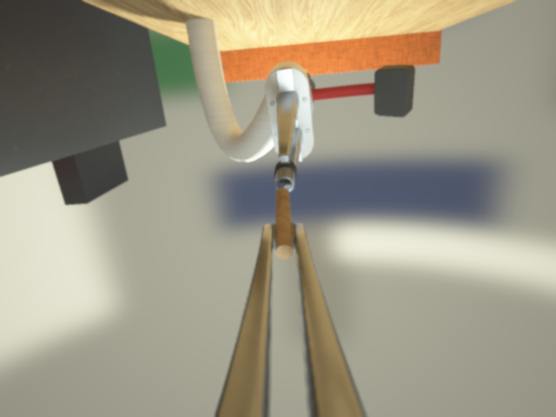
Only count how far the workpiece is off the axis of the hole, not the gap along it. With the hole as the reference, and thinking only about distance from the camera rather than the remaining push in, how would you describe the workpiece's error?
Further from the camera than the target

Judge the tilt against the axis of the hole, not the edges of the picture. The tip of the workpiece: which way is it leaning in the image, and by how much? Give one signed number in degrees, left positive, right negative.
3.0°

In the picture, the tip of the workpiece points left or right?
left

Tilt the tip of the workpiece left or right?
Right

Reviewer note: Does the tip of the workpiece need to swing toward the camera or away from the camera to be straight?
The tip needs to swing 3.4° toward the camera.

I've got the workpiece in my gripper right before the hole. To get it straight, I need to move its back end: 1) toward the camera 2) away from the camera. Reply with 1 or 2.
2

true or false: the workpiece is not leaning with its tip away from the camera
false
